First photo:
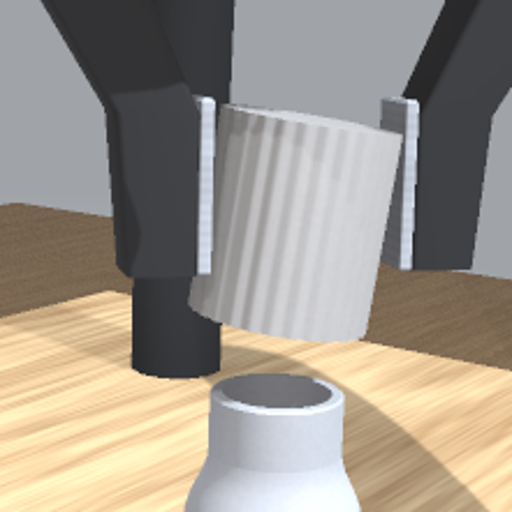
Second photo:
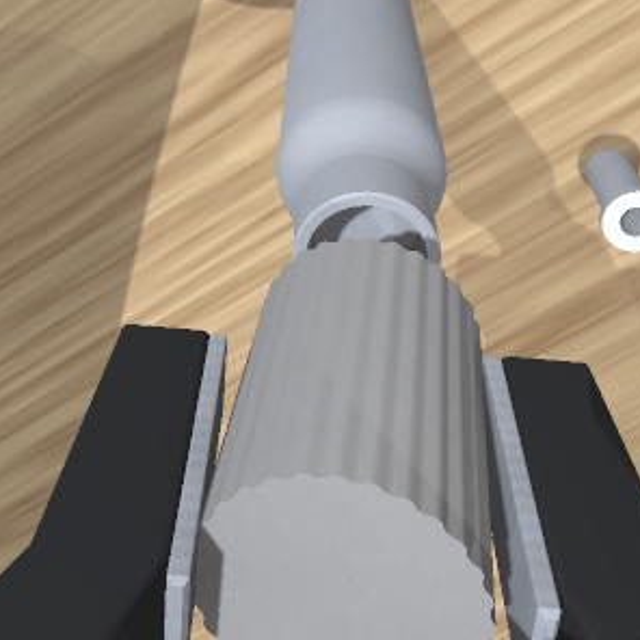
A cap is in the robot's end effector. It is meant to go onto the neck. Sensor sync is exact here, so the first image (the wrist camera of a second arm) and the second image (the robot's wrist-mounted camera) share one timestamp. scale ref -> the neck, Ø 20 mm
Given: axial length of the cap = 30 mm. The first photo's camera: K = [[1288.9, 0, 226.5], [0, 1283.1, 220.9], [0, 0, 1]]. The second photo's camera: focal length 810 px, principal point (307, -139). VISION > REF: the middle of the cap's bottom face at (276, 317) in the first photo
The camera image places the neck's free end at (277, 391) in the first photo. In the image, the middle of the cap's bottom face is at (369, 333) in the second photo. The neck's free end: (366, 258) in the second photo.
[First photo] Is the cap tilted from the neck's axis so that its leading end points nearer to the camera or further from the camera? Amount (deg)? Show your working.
If it were straight, the cap would be seen about 76° from end-on
It's seen about 78° from end-on
Its tail end leans 78 - 76 = 2° further from the camera, so its leading end points nearer to the camera
Answer: 2° nearer

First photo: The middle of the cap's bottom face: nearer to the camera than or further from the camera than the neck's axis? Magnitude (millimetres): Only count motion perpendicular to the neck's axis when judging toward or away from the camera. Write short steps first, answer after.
The first photo: leading end at (276, 317), neck at (277, 391)
The second photo: leading end at (369, 333), neck at (366, 258)
Let g be the gap along the axis, d the offset away from the first photo's camera, and s the offset to the right in the first photo
s ≈ -0.5 mm
In the first photo it looks 11.0 mm out along the axis: 0.96 g + 0.3 d = 11.0
In the second photo it looks 8.2 mm out along the axis: 0.64 g + 0.7 d - 0.33 s = 8.2
Solving: g = 11.0 mm, d = 1.4 mm
Answer: 1.4 mm further

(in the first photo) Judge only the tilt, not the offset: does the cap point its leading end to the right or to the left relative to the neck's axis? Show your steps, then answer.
Leading end at (276, 317)
20 mm back along its center line: (300, 185)
If it were straight, that would be at (281, 184)
The difference has a component of 18.4 px to the right
At about 6.87 px/mm, that's 18.4 / 6.87 = 2.7 mm
Its tail end leans asin(2.7 / 20) = 8° that way, so its leading end points to the left
Answer: Left

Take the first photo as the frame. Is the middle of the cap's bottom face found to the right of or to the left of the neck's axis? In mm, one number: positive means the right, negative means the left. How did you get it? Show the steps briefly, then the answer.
Leading end at (276, 317), neck at (277, 391)
Gap along the axis ≈ 11.0 mm
Pushed straight on, it lands at (274, 388)
Its miss has a component of 3.1 px to the left
Scale that way ≈ 6.71 px/mm
Offset = 3.1 / 6.71 = 0.5 mm
Answer: -0.5

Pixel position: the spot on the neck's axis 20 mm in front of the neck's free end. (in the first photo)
(282, 260)

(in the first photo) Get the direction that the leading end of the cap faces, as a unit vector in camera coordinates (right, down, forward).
[-0.16, 0.98, 0.14]

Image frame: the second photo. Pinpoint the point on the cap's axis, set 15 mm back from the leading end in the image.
(356, 445)

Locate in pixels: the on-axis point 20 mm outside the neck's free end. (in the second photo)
(374, 387)

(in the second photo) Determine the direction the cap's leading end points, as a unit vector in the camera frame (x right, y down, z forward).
[0.17, -0.21, 0.96]

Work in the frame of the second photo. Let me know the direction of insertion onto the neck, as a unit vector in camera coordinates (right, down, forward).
[0.03, -0.23, 0.97]

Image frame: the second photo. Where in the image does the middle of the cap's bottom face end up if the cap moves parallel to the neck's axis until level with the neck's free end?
(365, 268)

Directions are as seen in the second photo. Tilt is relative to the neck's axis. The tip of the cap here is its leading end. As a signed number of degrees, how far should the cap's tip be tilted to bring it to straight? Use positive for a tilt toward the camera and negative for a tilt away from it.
+2°

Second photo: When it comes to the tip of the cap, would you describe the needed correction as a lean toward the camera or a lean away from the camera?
Toward
